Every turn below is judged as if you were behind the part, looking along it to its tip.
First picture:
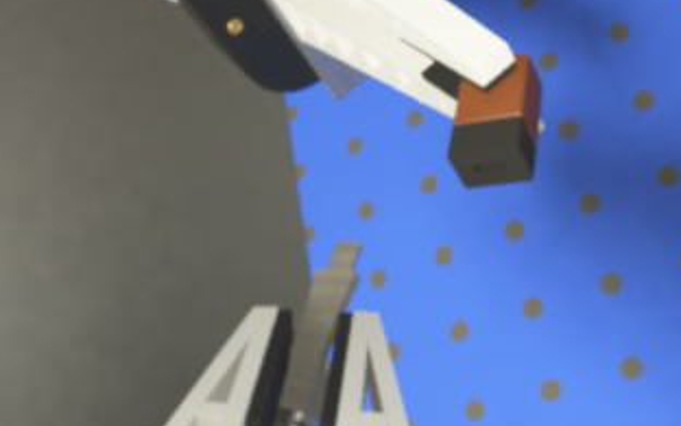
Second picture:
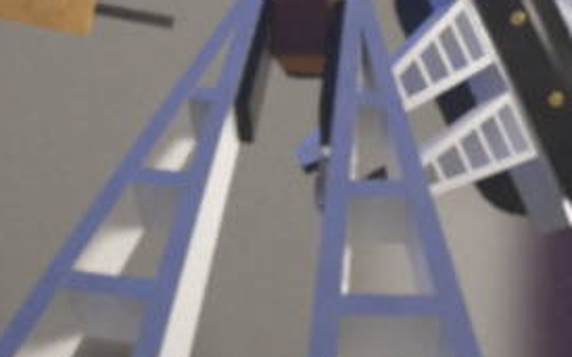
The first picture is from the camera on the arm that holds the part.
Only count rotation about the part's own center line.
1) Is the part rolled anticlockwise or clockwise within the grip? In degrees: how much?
anticlockwise, 26 degrees

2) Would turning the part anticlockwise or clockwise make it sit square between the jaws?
clockwise

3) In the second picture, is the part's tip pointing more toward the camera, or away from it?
toward
